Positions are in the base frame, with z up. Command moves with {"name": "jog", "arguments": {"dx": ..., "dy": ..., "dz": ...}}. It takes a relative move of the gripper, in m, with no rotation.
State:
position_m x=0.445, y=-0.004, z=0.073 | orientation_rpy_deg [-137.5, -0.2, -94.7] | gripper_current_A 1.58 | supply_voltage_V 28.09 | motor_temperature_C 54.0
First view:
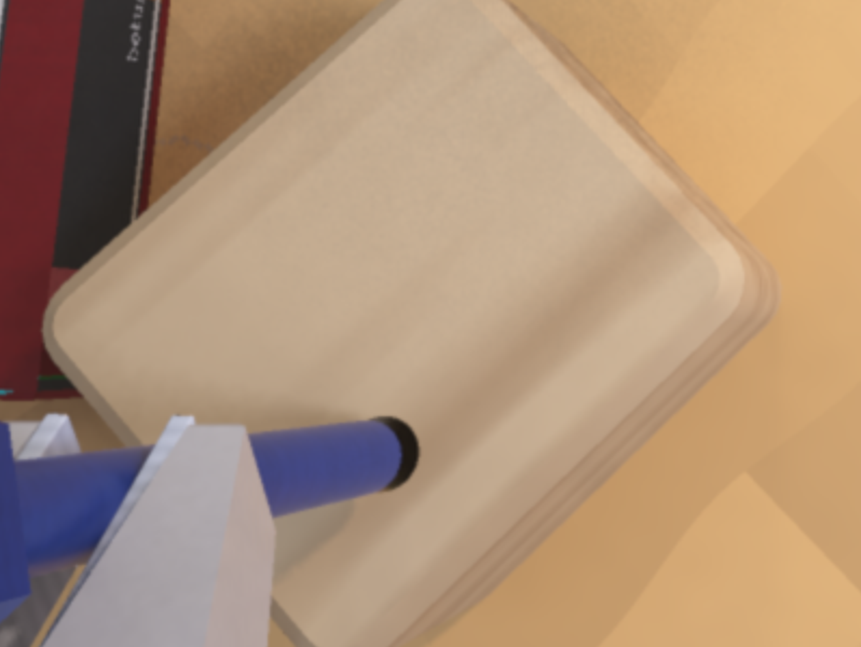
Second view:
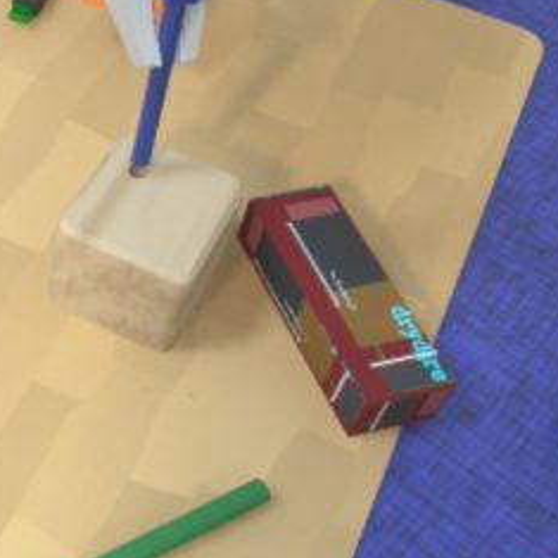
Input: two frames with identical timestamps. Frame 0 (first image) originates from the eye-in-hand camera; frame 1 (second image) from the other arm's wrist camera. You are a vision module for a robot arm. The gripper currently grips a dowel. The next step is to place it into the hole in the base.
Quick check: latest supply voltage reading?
28.09 V

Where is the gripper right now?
x=0.445, y=-0.004, z=0.073
